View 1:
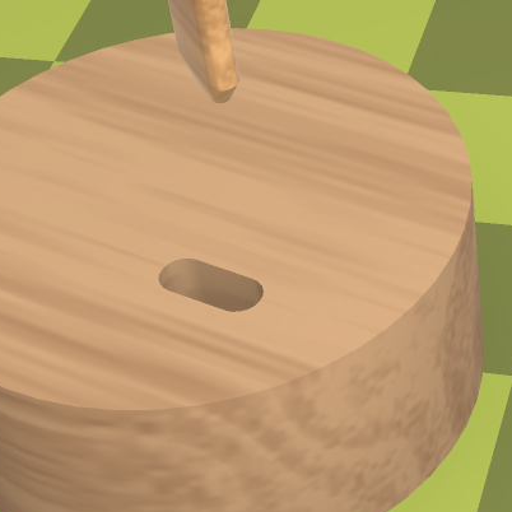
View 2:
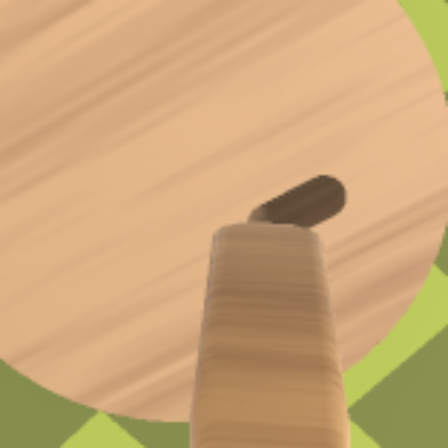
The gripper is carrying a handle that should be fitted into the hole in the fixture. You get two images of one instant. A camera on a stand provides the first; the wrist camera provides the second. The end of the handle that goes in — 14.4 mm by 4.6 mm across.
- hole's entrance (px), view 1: (210, 284)
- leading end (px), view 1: (212, 86)
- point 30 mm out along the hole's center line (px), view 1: (176, 122)
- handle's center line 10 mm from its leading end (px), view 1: (201, 26)
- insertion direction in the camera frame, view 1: [0.10, 0.69, 0.71]
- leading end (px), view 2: (267, 232)
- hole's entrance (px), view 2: (296, 211)
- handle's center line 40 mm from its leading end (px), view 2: (269, 388)
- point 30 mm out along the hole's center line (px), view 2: (303, 289)
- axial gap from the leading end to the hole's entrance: 29.5 mm
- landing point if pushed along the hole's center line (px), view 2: (267, 164)
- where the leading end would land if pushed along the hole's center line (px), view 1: (243, 245)

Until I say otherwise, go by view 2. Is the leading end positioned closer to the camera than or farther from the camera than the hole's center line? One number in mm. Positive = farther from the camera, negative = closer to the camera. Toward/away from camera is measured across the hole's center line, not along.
-8.1

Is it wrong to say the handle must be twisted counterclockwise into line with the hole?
No

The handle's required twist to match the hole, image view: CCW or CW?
CCW

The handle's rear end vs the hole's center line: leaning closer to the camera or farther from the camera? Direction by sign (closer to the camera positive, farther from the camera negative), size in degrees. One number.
0

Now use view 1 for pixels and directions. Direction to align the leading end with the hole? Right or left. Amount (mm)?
left, 5.8 mm

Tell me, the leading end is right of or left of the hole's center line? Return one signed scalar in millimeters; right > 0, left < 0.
+5.8
